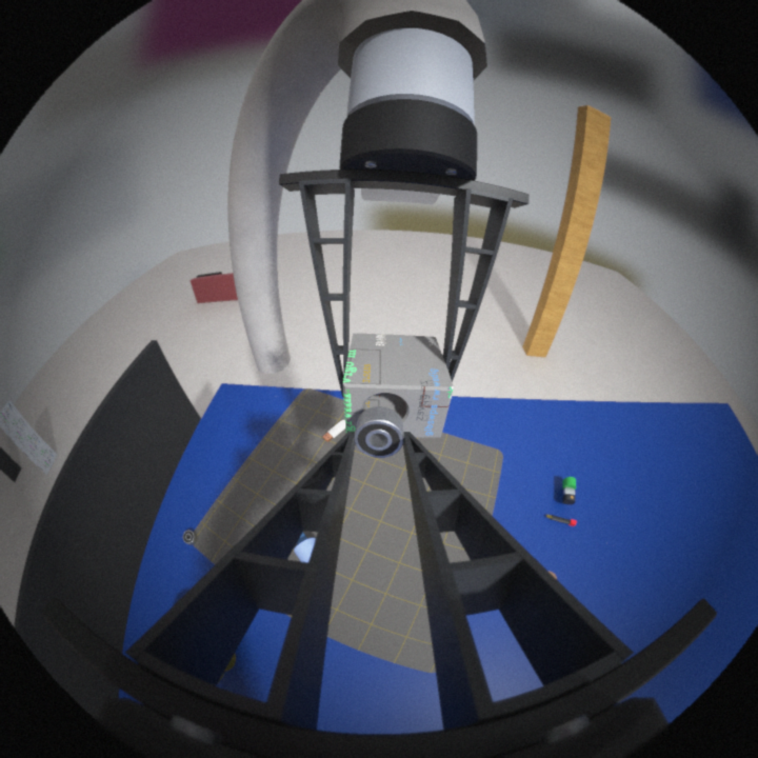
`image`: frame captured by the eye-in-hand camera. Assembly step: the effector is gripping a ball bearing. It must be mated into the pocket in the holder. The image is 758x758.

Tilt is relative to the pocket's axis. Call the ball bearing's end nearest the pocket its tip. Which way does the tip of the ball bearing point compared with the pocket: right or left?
Right

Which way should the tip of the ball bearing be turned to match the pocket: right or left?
Left

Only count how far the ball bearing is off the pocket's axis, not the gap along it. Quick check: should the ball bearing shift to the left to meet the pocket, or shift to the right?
It should shift to the right.

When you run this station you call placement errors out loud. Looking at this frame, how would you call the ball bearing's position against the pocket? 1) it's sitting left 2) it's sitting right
1

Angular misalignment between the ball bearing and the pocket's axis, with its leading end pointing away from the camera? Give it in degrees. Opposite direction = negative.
+8

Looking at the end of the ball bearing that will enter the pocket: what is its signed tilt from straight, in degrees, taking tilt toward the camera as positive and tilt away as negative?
-8°

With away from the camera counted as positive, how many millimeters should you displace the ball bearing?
1.3 mm

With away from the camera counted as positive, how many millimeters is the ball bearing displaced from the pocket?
-1.3 mm

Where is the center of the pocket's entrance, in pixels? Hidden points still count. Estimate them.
(385, 411)

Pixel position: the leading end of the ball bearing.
(380, 425)

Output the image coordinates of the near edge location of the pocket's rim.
(385, 394)

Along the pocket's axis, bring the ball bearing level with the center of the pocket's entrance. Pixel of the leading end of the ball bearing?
(380, 409)

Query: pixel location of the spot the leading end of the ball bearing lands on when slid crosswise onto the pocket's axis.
(385, 427)
